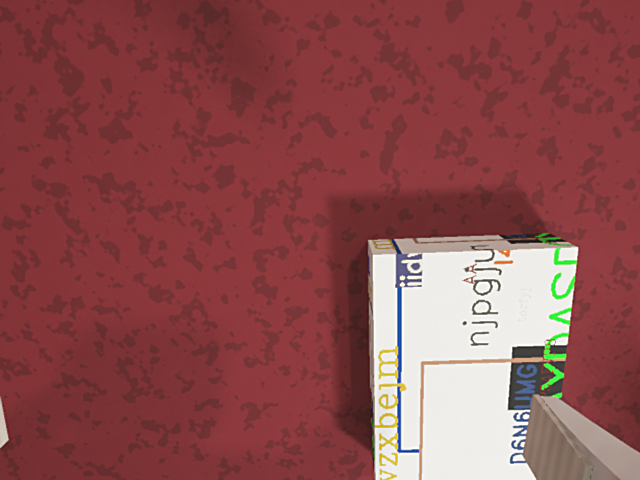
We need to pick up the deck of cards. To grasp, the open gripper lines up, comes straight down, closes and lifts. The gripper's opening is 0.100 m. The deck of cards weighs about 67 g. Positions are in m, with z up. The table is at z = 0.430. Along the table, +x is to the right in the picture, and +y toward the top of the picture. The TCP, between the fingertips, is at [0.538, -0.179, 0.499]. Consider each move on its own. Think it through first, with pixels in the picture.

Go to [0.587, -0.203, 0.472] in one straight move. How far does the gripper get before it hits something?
Path of the gripper's tip: [263, 416] to [469, 430]
Height above the table: 0.069 m to 0.042 m
Nothing is in the way.
Answer: All the way

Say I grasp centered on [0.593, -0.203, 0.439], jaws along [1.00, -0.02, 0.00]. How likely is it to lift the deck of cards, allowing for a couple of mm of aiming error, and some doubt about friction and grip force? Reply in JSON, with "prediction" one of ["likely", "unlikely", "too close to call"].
Open fingertips: [306, 357] and [605, 366]
Their height above the table: 0.009 m
Way in: clear.
The fingers overlap it by 0.008 m from their tips.
Width at the pads: 0.059 m
Once gripped, the pads press on it head-on.
Weight: about 67 g
Center of mass: [460, 363], 0.001 m horizontally from the middle of where it's gripped
The pads can hold that.
Answer: {"prediction": "likely"}
